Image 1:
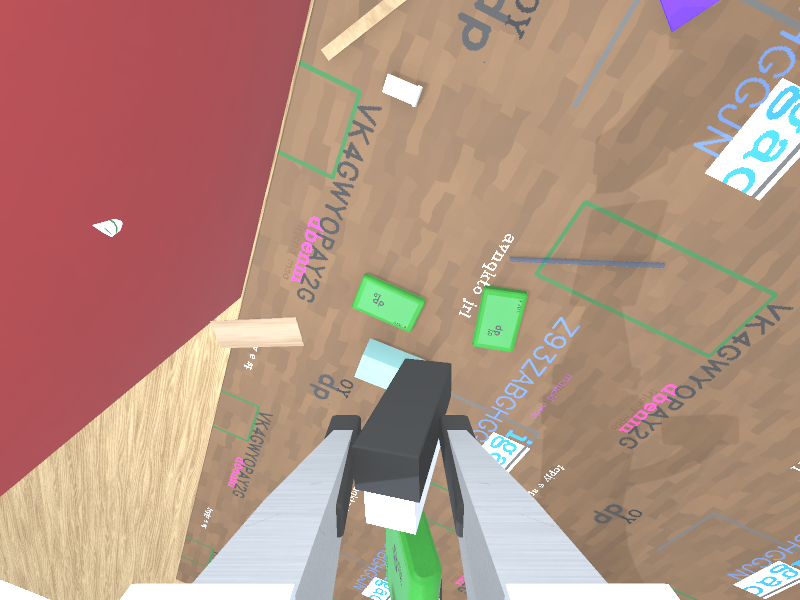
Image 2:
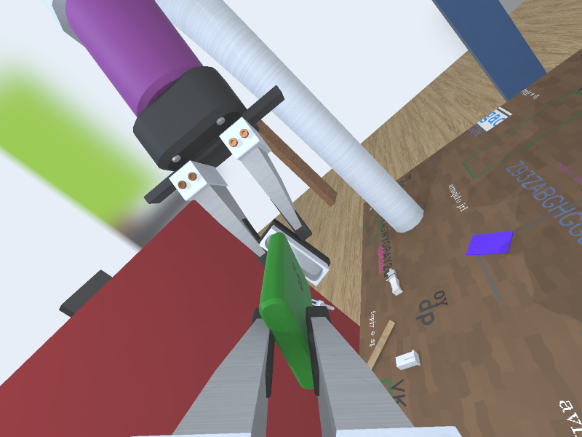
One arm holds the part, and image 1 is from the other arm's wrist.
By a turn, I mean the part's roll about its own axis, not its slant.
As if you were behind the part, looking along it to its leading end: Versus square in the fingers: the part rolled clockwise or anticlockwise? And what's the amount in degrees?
anticlockwise, 23°
